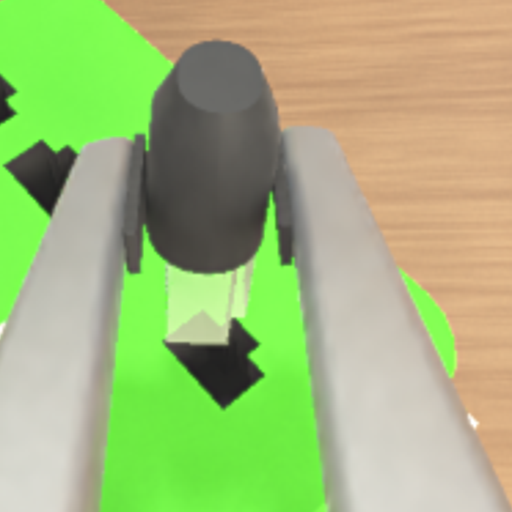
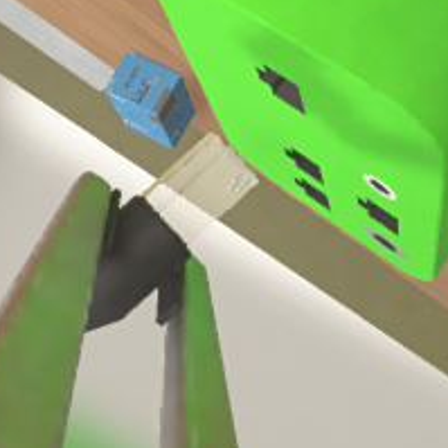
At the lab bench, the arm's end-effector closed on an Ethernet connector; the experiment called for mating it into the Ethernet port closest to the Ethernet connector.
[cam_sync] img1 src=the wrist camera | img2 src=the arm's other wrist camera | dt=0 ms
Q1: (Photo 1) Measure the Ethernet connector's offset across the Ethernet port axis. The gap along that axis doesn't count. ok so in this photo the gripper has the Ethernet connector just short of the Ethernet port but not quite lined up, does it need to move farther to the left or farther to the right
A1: farther to the right
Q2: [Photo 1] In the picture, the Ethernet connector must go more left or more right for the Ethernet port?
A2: More right
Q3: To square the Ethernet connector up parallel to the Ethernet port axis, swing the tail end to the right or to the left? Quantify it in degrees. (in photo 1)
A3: 8 degrees left
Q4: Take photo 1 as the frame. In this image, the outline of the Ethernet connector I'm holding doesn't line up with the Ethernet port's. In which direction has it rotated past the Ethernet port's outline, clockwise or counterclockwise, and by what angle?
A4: Clockwise, 38°.
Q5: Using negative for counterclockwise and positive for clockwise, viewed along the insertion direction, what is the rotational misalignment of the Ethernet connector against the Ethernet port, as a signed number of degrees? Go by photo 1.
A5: +38°
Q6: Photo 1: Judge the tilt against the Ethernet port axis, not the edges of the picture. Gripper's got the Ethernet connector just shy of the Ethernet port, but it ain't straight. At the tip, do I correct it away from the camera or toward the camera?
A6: Away
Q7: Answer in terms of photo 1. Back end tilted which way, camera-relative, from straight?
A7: Away from the camera.
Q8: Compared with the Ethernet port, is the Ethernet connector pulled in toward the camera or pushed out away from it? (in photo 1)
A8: Pushed out
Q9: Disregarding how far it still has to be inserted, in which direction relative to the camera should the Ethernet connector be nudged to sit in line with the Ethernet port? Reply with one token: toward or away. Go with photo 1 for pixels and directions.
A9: toward
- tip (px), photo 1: (195, 299)
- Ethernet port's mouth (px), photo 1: (212, 358)
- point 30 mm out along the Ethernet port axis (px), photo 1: (196, 230)
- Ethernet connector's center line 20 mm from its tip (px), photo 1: (207, 187)
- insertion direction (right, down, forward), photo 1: [0.07, 0.61, 0.79]
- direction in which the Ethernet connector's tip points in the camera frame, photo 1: [-0.06, 0.69, 0.72]
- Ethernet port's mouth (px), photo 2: (285, 90)
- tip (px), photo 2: (236, 158)
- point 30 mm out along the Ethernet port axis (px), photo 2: (165, 238)
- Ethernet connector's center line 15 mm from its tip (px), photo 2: (165, 222)
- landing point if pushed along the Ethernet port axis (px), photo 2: (287, 95)
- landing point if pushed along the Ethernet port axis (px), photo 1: (202, 349)
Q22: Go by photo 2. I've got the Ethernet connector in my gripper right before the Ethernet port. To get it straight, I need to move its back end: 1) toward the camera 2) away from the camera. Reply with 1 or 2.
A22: 1
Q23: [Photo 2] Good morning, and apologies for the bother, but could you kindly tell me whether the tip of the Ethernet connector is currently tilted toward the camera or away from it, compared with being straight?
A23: Toward
